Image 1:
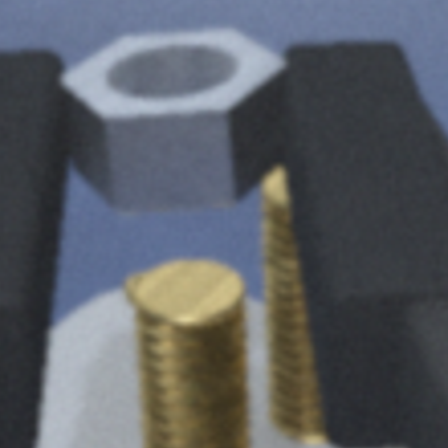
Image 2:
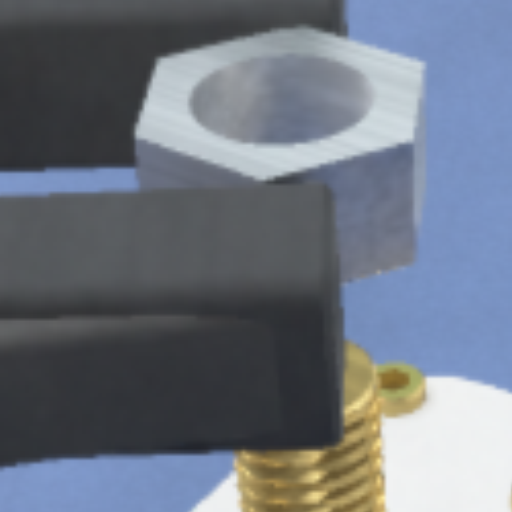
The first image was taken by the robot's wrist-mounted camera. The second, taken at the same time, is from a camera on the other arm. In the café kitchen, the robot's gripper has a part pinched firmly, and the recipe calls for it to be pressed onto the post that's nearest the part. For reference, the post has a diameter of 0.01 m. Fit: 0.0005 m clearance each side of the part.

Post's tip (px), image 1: (189, 288)
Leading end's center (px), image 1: (183, 165)
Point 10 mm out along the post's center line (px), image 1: (183, 184)
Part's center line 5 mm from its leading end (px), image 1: (176, 110)
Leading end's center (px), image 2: (289, 222)
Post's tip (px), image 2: (302, 375)
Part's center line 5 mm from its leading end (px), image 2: (285, 150)
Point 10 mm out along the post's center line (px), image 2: (291, 246)
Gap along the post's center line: 11.8 mm
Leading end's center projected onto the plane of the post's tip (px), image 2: (301, 375)
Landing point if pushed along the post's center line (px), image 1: (189, 288)
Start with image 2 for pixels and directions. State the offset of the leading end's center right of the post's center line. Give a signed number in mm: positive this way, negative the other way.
0.0
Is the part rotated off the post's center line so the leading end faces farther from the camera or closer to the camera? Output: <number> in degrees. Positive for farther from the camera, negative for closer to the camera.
-3
